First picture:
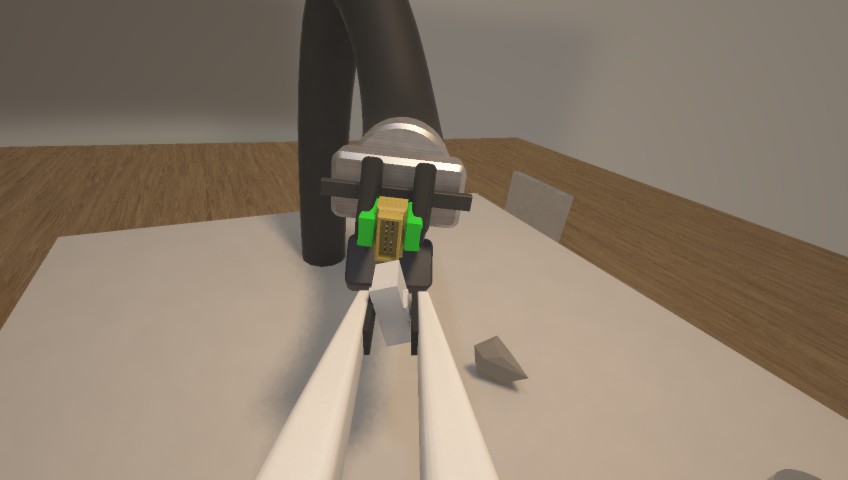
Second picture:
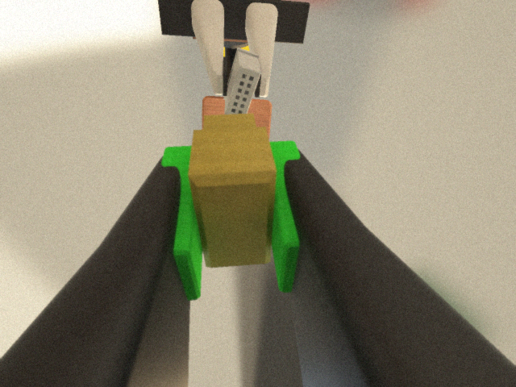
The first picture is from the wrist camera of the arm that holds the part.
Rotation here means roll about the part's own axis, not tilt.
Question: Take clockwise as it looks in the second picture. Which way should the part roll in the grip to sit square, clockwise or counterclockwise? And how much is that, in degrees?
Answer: 14° counterclockwise
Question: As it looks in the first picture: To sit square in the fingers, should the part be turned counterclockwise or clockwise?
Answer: clockwise
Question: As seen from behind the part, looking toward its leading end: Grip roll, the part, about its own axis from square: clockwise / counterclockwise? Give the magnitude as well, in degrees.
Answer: 14° counterclockwise
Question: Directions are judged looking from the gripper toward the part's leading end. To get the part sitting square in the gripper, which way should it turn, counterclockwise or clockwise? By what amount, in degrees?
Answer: 14° clockwise
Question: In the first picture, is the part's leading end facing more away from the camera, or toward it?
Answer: away
